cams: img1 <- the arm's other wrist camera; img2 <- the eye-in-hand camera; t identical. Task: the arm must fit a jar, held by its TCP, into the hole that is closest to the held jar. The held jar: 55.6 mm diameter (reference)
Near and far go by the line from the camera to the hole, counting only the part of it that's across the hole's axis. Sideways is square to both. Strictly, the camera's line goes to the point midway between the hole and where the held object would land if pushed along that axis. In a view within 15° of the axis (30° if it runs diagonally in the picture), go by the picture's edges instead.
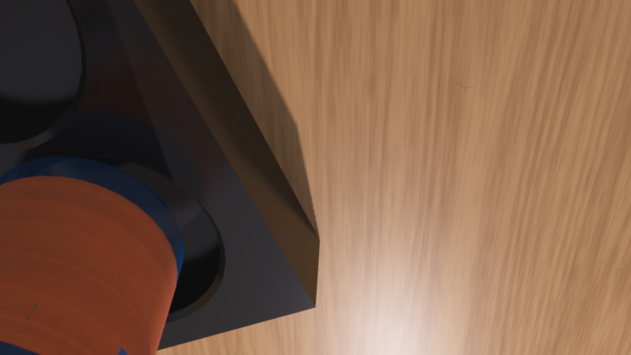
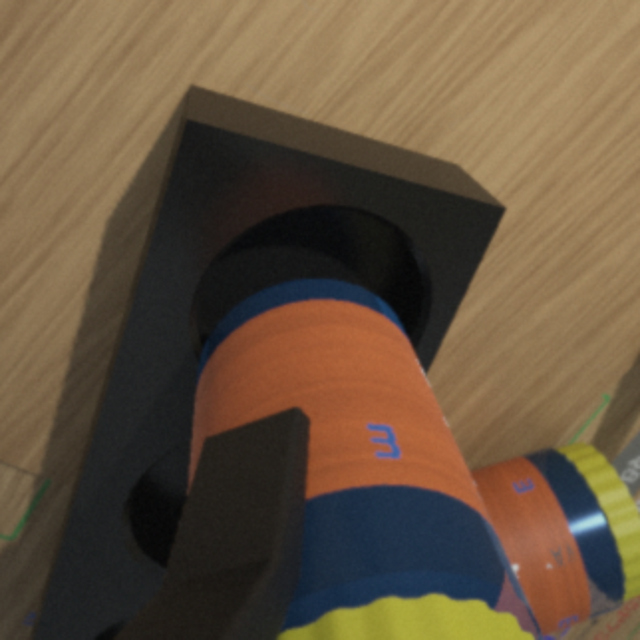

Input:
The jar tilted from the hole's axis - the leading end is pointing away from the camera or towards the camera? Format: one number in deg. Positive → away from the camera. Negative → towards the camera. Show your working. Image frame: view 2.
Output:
Leading end at [305, 365]
50 mm back along its center line: [338, 547]
If it were straight, that would be at [348, 549]
The difference has a component of 4.9 px towards the camera
At about 3.53 px/mm, that's 4.9 / 3.53 = 1.4 mm
Its tail end leans asin(1.4 / 50) = 2° that way, so its leading end points away from the camera
So: 2
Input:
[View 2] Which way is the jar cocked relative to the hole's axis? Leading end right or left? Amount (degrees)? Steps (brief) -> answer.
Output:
Leading end at [305, 365]
50 mm back along its center line: [338, 547]
If it were straight, that would be at [348, 549]
The difference has a component of 9.5 px left
At about 5.48 px/mm, that's 9.5 / 5.48 = 1.7 mm
Its tail end leans asin(1.7 / 50) = 2° that way, so its leading end points right
So: Right, 2°
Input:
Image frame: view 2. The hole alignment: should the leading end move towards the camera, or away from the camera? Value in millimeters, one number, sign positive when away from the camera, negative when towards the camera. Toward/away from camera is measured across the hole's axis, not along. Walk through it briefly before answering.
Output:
View 2: leading end at [305, 365], hole at [316, 316]
View 1: leading end at [86, 236], hole at [115, 249]
Let g be the gap along the axis, d the offset away from view 2's camera, and s the offset to the right in view 2
s ≈ -6.1 mm
In view 2 it looks 11.2 mm out along the axis: 0.61 g + 0.79 d + 0.02 s = 11.2
In view 1 it looks -8.6 mm across the axis (right is positive): -1.0 d - 0.09 s = -8.6
Solving: g = 6.7 mm, d = 9.1 mm
So: -9.1
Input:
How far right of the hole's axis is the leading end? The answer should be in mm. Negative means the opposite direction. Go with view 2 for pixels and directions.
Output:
-6.1
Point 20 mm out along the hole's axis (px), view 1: [91, 296]
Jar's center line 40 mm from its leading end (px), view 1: [28, 347]
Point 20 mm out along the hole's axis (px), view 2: [330, 366]
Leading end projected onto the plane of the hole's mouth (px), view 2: [301, 349]
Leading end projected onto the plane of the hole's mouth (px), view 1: [95, 222]
